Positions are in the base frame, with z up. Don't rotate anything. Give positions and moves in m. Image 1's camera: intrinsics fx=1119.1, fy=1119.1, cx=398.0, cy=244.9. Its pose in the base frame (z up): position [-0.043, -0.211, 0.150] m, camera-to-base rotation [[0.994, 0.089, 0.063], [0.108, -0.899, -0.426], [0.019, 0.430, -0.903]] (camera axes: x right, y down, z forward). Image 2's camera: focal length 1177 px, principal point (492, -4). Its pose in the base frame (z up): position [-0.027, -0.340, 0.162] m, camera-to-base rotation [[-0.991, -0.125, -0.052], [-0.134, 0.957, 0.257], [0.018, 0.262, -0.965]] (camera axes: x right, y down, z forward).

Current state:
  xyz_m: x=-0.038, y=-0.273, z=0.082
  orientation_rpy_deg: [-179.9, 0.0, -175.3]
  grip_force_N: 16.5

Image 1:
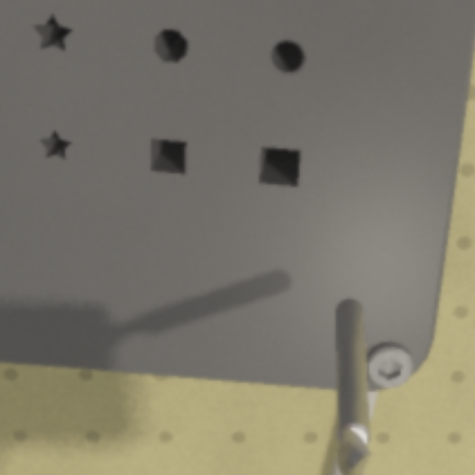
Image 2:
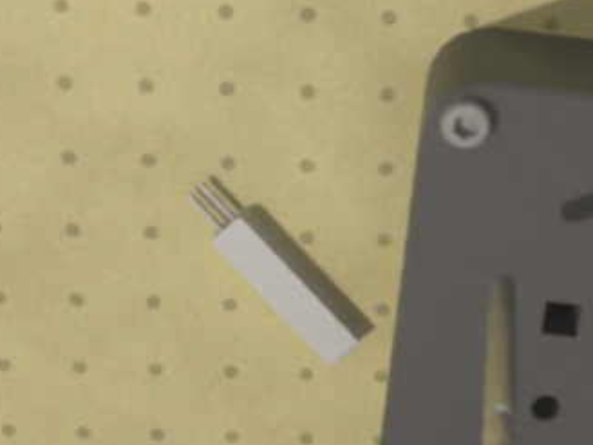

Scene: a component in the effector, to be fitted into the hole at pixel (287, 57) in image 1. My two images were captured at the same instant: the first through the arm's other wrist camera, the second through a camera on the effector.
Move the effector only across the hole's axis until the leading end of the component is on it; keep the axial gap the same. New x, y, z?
x=-0.048, y=-0.248, z=0.082
